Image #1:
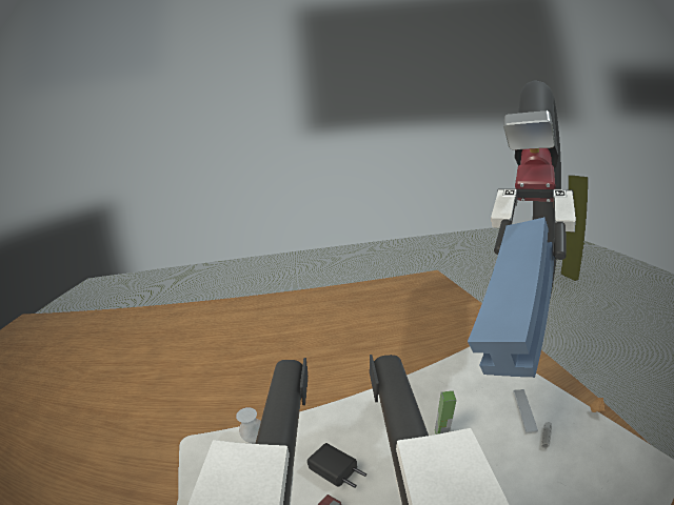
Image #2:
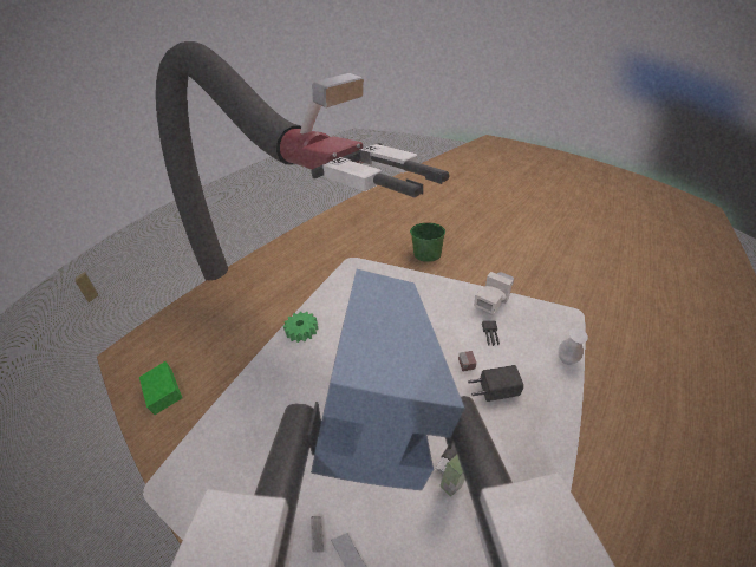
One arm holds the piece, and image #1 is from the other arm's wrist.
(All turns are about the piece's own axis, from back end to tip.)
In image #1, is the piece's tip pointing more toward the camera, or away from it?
Toward

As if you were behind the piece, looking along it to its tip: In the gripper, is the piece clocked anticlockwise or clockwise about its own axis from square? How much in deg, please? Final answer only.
Clockwise, 16.6°

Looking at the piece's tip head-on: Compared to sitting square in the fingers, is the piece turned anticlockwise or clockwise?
Anticlockwise

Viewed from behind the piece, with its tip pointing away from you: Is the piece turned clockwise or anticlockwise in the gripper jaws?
Clockwise
